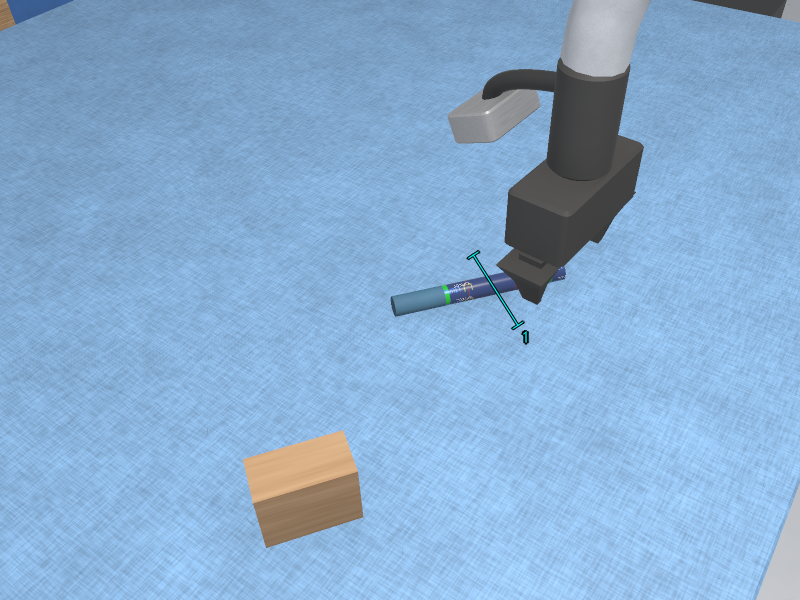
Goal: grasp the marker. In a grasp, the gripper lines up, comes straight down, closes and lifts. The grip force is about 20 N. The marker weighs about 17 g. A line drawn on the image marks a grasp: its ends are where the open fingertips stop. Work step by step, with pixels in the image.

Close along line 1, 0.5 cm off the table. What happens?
Open fingertips: (473, 255) and (517, 325)
Way in: clear.
The fingers overlap it by 1.1 cm from their tips.
Width at the pads: 1.6 cm
Once gripped, the pads press on it head-on.
Weight: about 17 g
Center of mass: (478, 287), 1.3 cm horizontally from the middle of where it's gripped
The pads can hold that.
Answer: It's held firmly, and lifts cleanly.
